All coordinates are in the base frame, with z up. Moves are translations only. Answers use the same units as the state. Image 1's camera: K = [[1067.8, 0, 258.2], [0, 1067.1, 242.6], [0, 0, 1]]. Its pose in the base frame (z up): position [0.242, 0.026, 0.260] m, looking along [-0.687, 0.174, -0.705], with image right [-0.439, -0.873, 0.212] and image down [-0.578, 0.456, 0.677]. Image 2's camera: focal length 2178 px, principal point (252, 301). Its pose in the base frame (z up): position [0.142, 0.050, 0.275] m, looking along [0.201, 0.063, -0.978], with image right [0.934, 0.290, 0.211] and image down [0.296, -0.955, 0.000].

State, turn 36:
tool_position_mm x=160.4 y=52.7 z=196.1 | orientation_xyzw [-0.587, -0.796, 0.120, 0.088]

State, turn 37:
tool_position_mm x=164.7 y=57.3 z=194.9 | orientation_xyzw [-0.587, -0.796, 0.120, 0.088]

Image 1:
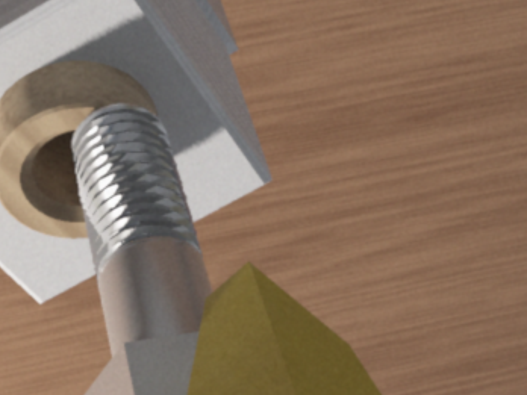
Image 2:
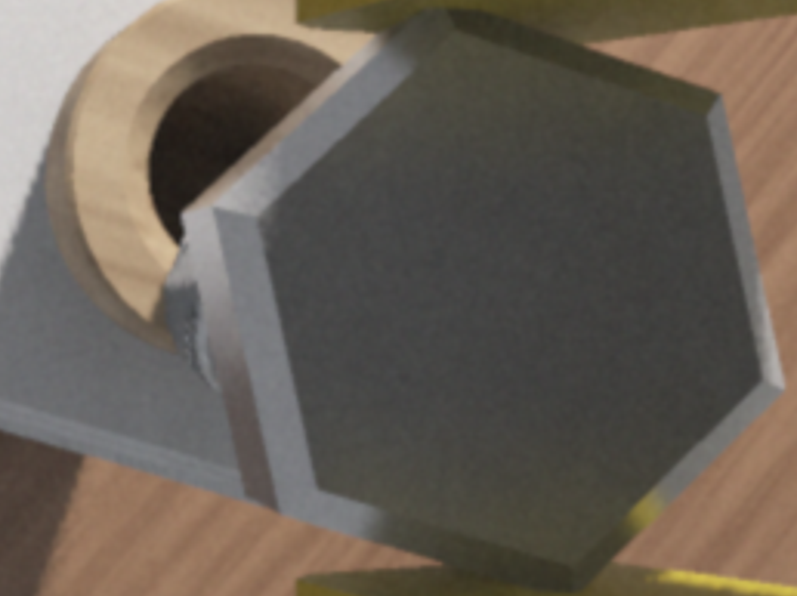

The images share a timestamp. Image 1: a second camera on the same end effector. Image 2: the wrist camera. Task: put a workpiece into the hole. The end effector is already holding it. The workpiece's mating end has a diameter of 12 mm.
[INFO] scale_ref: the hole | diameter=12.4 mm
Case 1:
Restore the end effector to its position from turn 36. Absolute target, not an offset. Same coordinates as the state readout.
x=160.4 y=52.7 z=196.1

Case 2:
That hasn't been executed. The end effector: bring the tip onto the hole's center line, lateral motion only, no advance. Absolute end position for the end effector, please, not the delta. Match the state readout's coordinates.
x=162.2 y=64.1 z=194.9
